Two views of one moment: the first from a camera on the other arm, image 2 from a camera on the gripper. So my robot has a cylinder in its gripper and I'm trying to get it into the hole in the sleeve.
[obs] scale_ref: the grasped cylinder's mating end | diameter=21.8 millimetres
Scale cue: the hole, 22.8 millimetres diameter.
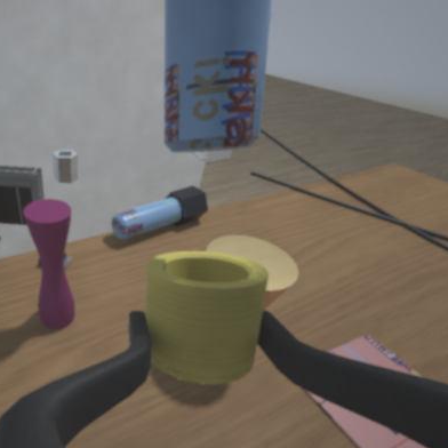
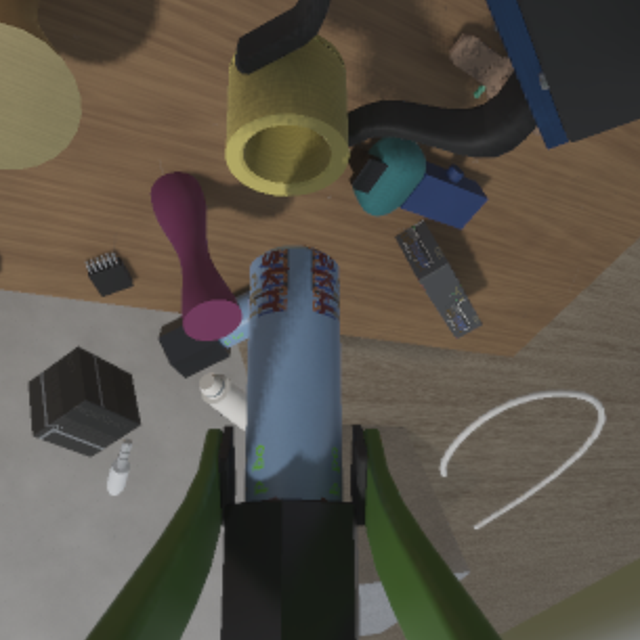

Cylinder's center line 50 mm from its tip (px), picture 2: (293, 464)
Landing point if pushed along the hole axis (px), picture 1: (198, 267)
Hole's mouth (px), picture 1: (204, 266)
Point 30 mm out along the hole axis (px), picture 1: (216, 150)
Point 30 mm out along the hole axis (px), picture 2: (287, 260)
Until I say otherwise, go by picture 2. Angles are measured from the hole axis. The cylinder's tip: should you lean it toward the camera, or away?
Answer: away
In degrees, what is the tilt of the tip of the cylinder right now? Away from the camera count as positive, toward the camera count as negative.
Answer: -3°
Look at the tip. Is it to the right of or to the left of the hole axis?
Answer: Right
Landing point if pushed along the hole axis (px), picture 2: (294, 161)
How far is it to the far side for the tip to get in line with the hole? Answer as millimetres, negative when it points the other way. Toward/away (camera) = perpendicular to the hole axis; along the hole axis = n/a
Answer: -1.1
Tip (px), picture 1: (209, 149)
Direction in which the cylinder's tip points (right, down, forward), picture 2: [0.00, -0.96, 0.28]
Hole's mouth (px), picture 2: (287, 158)
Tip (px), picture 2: (294, 263)
